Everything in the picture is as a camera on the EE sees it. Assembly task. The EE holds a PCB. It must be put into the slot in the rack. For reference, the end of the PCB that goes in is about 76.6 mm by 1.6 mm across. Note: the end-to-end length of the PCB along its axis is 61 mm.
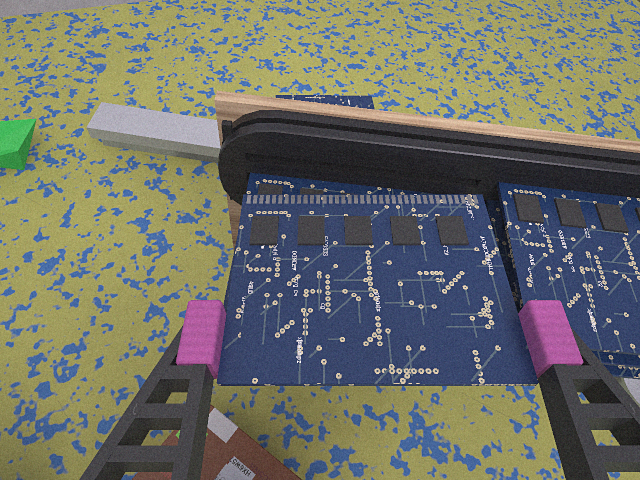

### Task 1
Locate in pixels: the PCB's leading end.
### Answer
[362, 195]
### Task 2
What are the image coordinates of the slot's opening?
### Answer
[363, 170]
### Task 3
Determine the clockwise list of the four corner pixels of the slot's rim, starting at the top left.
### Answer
[244, 152], [481, 180], [476, 187], [245, 161]
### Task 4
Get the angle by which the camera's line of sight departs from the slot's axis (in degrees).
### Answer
48
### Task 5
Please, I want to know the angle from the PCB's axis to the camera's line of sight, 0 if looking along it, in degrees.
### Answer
47
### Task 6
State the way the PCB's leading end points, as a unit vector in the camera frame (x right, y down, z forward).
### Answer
[0.00, -0.80, 0.61]
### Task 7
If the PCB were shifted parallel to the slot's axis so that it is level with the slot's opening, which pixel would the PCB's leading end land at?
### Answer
[363, 171]
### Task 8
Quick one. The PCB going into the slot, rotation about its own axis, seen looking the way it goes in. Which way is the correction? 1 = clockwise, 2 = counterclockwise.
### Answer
1
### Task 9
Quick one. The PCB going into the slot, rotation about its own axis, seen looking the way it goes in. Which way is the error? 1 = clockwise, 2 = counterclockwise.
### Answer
2
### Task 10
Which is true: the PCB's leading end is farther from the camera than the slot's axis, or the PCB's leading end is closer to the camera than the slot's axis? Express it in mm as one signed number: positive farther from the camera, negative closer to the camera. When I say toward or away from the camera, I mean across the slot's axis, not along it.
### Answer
0.4
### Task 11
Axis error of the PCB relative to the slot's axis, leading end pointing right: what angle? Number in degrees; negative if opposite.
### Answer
-4
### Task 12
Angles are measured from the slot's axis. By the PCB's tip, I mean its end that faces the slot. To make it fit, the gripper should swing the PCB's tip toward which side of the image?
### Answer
Right
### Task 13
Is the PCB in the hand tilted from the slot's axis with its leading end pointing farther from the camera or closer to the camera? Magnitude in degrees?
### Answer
4 degrees farther
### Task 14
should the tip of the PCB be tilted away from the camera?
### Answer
no
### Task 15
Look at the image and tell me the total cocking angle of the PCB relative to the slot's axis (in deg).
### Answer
5
